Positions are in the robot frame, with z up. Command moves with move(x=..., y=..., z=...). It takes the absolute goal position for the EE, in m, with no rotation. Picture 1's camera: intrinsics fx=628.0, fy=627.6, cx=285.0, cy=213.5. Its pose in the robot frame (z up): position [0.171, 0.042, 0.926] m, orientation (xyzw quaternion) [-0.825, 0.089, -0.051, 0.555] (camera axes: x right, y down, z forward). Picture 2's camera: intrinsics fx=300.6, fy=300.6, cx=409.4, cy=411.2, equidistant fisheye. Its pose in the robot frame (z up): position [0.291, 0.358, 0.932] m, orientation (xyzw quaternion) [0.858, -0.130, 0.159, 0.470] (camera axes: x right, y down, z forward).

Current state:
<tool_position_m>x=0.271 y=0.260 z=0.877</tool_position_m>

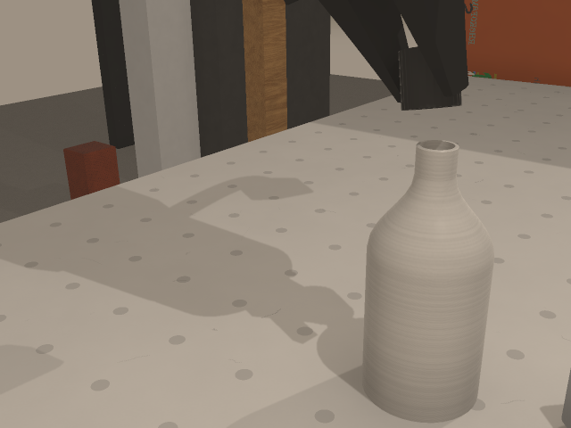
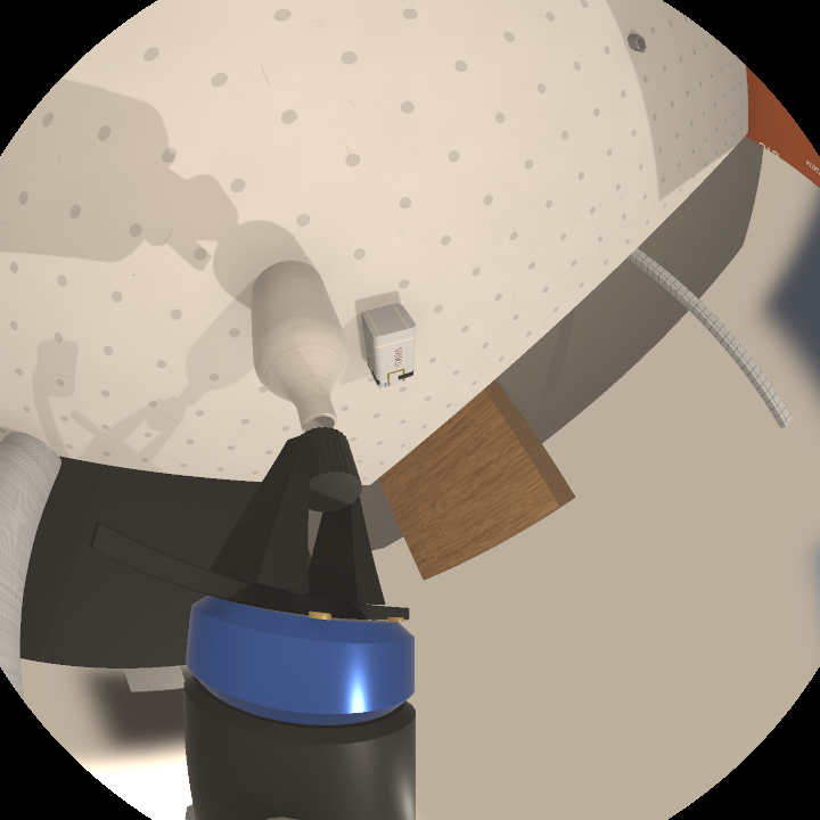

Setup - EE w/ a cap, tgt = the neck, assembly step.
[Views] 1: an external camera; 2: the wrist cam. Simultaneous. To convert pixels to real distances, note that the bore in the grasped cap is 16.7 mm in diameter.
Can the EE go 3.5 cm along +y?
move(x=0.271, y=0.295, z=0.877)
